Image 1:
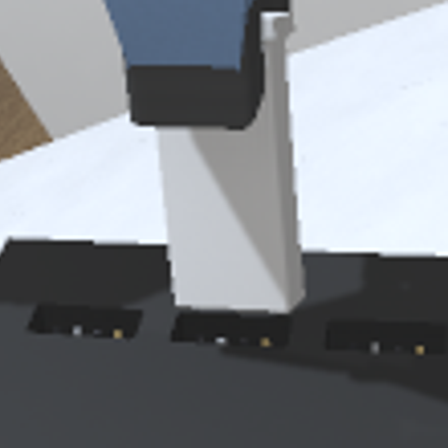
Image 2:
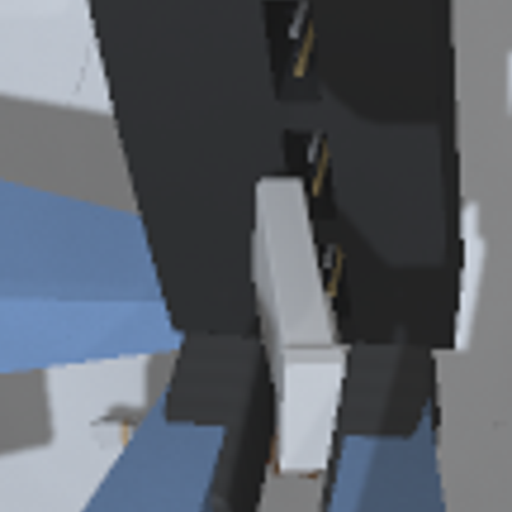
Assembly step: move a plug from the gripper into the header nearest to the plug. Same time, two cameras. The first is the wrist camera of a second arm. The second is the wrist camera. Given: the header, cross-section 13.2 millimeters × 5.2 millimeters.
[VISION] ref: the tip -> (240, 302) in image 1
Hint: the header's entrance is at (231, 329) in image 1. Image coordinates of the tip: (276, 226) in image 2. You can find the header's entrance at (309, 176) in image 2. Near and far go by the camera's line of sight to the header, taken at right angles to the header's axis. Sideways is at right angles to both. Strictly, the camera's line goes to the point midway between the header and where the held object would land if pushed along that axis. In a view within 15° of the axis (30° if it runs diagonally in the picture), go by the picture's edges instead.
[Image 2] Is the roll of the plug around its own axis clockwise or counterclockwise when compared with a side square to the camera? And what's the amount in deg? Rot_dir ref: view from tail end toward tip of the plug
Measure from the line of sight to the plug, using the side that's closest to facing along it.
10.3 degrees clockwise
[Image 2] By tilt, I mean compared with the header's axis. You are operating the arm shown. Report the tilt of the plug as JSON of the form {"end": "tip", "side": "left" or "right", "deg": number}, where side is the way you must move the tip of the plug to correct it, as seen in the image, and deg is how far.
{"end": "tip", "side": "right", "deg": 15.3}
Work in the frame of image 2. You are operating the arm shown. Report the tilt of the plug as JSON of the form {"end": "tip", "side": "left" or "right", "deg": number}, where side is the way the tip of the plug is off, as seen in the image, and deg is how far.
{"end": "tip", "side": "left", "deg": 15.3}
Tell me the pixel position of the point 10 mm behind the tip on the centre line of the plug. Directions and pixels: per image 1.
(230, 209)
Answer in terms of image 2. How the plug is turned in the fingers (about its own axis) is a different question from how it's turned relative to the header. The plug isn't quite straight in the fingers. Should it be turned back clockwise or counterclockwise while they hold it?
It should be turned back counterclockwise, 9.9 degrees.
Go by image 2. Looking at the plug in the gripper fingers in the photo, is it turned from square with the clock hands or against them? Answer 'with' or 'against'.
with
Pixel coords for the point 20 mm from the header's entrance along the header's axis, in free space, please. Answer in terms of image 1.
(213, 173)
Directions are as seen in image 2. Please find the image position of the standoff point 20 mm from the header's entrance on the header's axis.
(276, 307)
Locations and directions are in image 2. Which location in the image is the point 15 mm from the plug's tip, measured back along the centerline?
(292, 317)
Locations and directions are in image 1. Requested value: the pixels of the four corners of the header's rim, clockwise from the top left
(178, 311), (293, 317), (287, 347), (168, 341)
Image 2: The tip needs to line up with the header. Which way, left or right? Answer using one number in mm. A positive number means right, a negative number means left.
2.1
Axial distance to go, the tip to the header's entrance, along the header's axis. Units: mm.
6.1 mm
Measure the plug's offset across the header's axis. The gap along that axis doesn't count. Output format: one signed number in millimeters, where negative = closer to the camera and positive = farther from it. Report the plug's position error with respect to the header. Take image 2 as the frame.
2.9
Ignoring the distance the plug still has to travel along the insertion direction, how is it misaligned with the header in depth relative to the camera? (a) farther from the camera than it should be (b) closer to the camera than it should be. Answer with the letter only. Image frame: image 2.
a
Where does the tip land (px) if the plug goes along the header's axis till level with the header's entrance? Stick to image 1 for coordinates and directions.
(245, 347)
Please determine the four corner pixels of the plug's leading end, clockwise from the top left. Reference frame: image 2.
(257, 178), (302, 178), (295, 271), (252, 271)
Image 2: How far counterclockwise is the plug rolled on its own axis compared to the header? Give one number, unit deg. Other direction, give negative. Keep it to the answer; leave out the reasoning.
-10.6
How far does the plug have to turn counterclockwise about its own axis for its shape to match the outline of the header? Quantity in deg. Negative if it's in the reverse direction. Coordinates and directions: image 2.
10.6
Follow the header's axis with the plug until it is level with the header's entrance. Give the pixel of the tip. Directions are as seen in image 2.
(287, 188)
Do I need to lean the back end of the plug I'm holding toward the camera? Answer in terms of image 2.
No.
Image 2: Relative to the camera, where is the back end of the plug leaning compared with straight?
Toward the camera
